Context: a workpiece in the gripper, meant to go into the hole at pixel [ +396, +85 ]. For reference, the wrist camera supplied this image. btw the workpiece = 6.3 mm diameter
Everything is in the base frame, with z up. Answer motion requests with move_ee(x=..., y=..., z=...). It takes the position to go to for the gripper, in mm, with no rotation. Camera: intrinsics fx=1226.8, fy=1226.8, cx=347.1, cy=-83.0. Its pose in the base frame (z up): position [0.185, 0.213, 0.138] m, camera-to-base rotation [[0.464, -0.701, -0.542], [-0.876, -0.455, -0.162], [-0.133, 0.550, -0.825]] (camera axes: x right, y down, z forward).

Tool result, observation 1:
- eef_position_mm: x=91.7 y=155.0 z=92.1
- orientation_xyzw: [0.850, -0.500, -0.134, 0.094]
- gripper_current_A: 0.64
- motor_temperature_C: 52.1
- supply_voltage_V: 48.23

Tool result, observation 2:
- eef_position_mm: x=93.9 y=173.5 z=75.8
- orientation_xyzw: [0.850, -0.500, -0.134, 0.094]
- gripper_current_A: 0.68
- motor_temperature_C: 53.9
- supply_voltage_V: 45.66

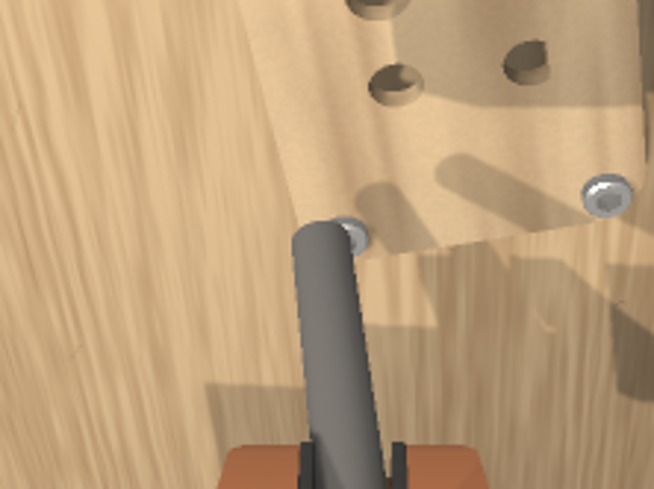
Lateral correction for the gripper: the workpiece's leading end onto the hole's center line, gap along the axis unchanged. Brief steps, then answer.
Now at x=93.9 y=173.5 z=75.8
Move by x=5.5 y=-8.3 z=-1.9
x: 93.9 + 5.5 = 99.4
y: 173.5 - 8.3 = 165.2
z: 75.8 - 1.9 = 73.9
Answer: move_ee(x=99.4, y=165.2, z=73.9)
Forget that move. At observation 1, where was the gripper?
x=91.7 y=155.0 z=92.1
